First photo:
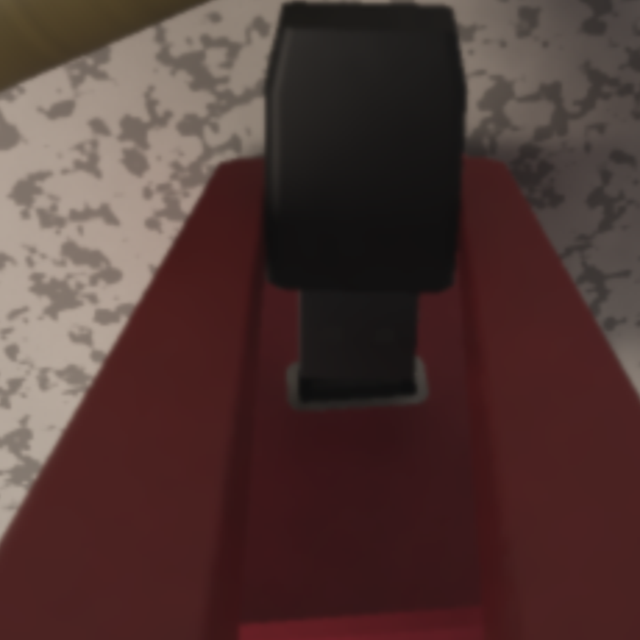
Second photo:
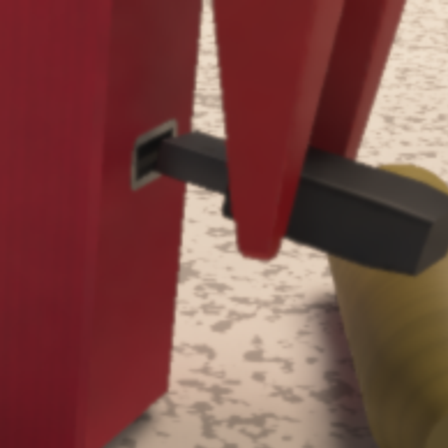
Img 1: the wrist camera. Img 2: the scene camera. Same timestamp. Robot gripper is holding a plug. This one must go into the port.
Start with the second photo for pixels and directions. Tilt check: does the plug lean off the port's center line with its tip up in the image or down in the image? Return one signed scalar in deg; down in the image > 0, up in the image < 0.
-9
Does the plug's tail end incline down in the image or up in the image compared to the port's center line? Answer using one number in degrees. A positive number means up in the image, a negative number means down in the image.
-9
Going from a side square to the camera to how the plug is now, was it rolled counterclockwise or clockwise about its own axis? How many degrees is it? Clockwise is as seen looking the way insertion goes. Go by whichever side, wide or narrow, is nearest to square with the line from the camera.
14° counterclockwise
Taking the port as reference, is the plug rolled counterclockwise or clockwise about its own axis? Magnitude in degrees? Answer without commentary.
5° clockwise
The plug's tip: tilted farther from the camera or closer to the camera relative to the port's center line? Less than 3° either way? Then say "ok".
ok
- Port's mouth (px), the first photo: (356, 382)
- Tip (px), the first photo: (357, 367)
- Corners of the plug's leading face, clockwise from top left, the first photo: (300, 353), (413, 356), (415, 381), (299, 379)
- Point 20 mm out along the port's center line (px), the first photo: (355, 236)
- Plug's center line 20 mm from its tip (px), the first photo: (362, 199)
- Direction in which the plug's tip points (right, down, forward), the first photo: [-0.03, 0.89, 0.45]
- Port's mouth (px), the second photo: (154, 154)
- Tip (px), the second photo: (175, 150)
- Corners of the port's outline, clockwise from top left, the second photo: (136, 145), (173, 126), (170, 162), (133, 183)
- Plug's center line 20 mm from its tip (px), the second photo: (305, 194)
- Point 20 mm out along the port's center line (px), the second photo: (289, 174)
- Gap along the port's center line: 3.1 mm
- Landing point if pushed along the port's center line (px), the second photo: (154, 147)
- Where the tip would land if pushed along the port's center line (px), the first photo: (357, 388)
